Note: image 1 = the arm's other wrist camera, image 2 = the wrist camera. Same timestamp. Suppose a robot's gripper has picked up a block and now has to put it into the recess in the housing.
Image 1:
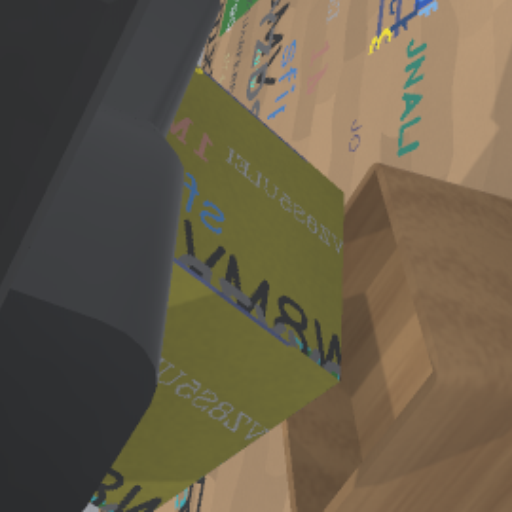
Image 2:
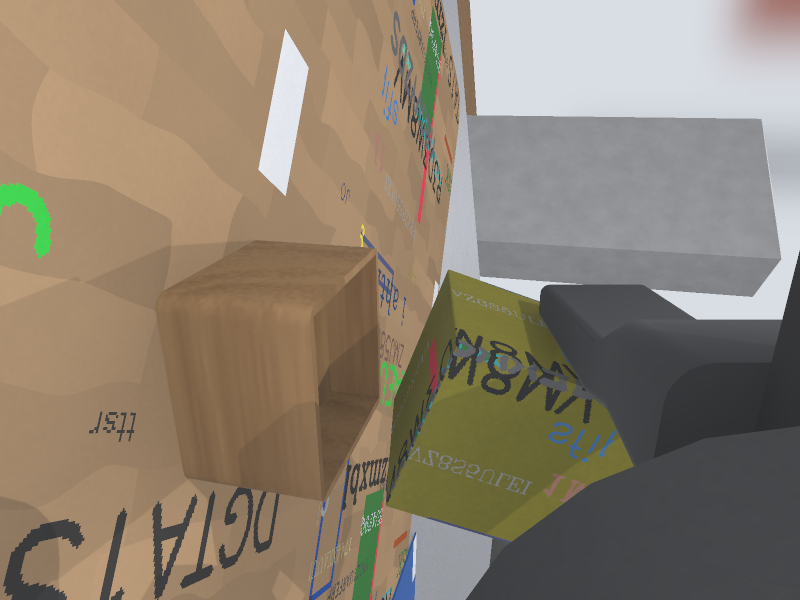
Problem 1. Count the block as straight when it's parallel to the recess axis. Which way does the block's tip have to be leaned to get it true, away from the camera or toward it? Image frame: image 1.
Toward
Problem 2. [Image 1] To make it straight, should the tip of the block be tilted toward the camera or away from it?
The tip should be tilted 8° toward the camera.
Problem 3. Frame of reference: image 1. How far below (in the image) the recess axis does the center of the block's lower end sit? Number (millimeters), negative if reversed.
1.5
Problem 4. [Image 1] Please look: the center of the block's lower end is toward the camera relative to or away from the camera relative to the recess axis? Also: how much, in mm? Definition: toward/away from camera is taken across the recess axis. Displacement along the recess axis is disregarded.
toward, 1.1 mm
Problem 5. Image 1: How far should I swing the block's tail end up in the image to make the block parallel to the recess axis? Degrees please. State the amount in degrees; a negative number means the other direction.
-22
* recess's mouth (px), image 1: (340, 341)
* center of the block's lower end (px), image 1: (250, 342)
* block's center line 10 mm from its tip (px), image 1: (182, 292)
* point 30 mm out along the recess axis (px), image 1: (78, 301)
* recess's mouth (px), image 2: (352, 364)
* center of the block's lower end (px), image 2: (419, 377)
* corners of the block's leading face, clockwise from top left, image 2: (448, 269), (457, 344), (385, 505), (393, 399)
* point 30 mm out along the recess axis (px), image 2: (542, 386)
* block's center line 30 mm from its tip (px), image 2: (594, 435)
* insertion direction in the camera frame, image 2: [-0.97, -0.08, 0.22]
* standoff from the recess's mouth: 11.5 mm
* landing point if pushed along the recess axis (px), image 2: (348, 369)
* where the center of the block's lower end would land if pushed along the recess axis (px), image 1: (342, 355)
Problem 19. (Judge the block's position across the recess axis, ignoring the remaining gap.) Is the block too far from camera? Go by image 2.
No
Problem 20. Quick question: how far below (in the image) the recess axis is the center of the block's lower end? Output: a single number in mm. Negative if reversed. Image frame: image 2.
0.8
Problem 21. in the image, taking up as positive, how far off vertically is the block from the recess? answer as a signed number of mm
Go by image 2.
-0.8 mm
